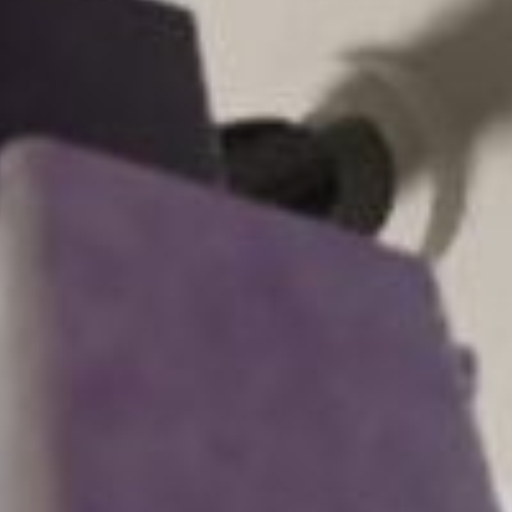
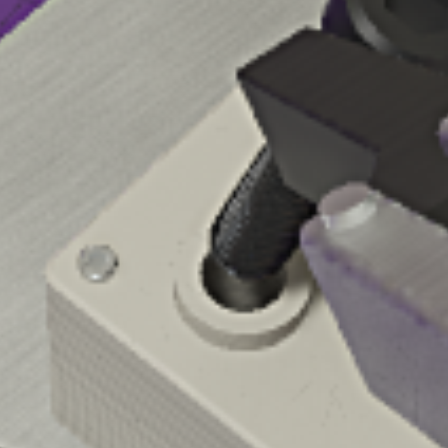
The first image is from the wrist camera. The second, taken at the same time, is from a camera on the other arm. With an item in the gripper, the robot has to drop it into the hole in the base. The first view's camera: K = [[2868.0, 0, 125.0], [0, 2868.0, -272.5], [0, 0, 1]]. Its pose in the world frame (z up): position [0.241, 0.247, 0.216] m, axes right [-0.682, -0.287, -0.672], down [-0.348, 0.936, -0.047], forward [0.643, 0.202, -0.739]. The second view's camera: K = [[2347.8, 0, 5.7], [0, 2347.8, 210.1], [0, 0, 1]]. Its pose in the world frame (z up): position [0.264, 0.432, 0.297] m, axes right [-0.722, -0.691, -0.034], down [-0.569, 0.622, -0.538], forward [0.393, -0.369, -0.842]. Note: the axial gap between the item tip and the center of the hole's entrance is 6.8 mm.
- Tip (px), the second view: (246, 245)
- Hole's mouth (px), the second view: (243, 274)
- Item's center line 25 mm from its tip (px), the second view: (318, 144)
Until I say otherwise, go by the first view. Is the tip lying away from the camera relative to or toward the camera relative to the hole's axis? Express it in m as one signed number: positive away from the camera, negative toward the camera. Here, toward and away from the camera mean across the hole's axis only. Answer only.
-0.0001
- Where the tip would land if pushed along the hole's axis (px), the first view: (338, 179)
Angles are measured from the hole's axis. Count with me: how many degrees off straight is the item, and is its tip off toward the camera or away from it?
16 degrees, away from the camera.
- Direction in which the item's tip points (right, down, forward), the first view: [0.45, 0.07, 0.89]
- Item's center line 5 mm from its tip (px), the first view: (247, 192)
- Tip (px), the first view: (277, 186)
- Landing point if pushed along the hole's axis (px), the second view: (243, 275)
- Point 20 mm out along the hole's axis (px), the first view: (147, 199)
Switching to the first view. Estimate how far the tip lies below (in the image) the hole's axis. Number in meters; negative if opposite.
0.0001
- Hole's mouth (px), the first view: (337, 178)
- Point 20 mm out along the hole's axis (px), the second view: (252, 183)
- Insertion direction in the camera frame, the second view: [0.03, 0.54, 0.84]
